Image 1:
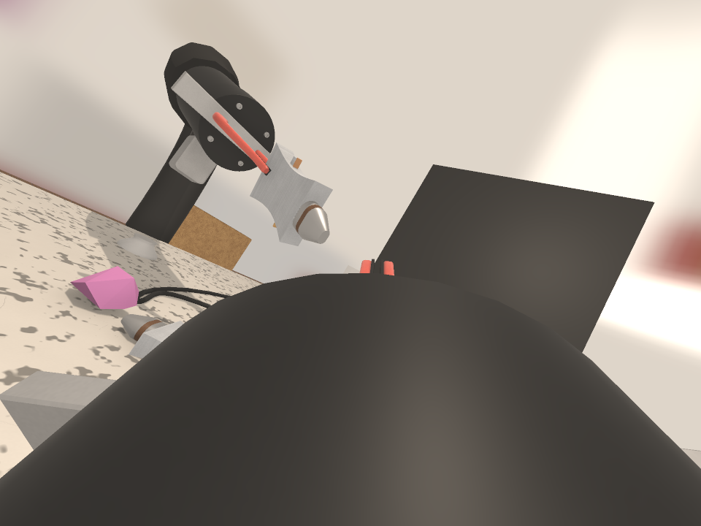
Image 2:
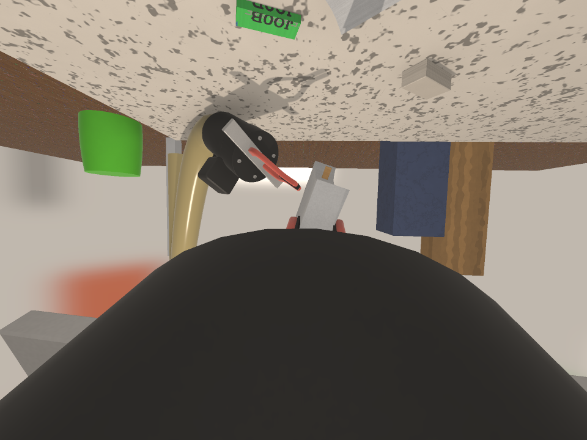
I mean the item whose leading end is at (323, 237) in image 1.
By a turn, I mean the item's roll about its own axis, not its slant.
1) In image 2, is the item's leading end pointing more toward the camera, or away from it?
Away

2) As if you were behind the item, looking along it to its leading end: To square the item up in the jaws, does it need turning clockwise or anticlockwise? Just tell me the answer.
Anticlockwise

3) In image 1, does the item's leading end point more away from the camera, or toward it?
Toward
